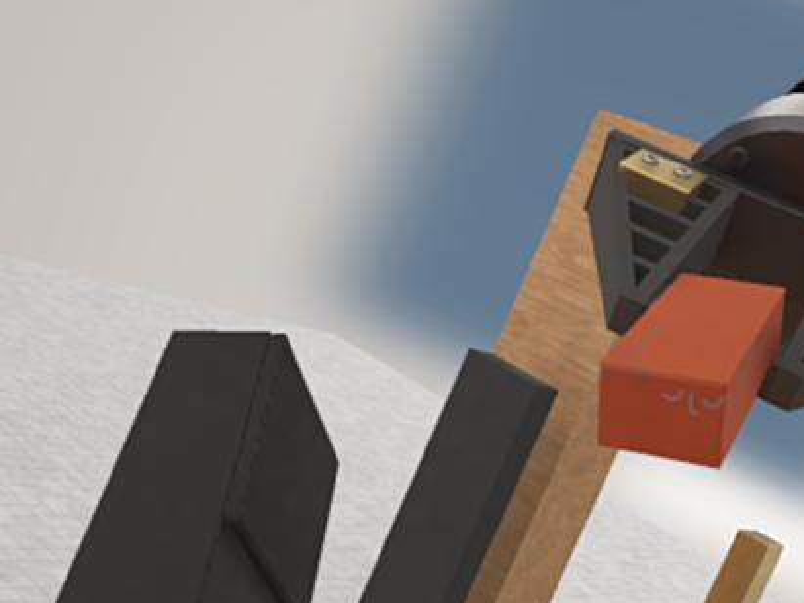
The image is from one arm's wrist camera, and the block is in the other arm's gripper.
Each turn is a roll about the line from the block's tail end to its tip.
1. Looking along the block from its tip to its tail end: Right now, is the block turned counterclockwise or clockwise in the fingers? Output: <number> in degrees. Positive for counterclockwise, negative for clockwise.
16

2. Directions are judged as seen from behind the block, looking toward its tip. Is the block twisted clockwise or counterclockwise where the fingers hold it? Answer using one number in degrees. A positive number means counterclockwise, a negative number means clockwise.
-16

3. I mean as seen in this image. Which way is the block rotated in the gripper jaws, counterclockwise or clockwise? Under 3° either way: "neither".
Counterclockwise

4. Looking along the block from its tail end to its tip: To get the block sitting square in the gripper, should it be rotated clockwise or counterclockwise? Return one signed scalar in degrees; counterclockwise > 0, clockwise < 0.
16
